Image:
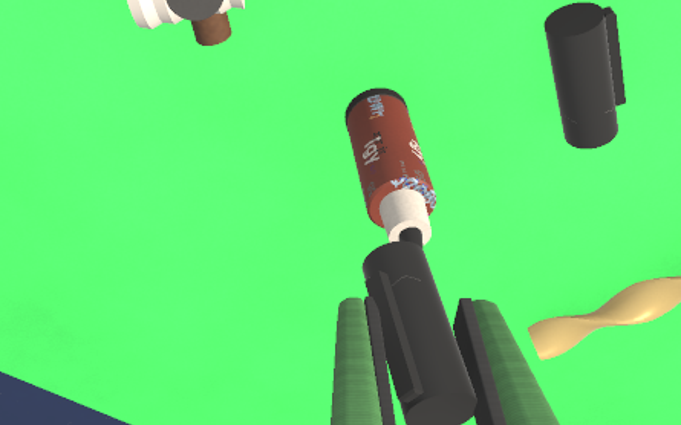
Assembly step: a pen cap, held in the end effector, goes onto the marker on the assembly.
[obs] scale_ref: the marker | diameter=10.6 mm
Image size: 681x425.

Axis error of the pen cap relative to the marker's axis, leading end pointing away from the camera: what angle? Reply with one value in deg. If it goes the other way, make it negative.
-5
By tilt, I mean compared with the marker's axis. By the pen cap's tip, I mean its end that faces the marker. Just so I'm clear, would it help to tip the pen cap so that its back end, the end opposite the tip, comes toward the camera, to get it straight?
Yes
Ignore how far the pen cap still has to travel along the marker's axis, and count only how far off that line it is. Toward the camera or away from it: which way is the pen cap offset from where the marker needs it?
Toward
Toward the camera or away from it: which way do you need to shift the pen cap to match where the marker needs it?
Away
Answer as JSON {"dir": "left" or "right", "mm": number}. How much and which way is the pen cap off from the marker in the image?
{"dir": "left", "mm": 4.9}
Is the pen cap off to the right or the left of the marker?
It's off to the left.
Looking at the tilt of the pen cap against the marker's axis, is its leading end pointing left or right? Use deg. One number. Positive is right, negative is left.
-3
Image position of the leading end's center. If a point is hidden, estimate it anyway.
(393, 261)
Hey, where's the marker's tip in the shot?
(416, 256)
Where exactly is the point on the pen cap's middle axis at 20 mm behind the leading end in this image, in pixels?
(418, 339)
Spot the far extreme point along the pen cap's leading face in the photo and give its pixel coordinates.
(398, 280)
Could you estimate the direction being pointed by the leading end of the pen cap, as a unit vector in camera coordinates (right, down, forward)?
[-0.11, -0.73, 0.68]
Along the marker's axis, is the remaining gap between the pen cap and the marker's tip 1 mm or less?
No
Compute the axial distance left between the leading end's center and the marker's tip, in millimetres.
5.0
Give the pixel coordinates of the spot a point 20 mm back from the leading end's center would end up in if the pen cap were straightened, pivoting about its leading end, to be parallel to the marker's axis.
(411, 335)
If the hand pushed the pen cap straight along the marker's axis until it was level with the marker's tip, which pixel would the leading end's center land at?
(389, 245)
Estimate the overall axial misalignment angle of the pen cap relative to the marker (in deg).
6
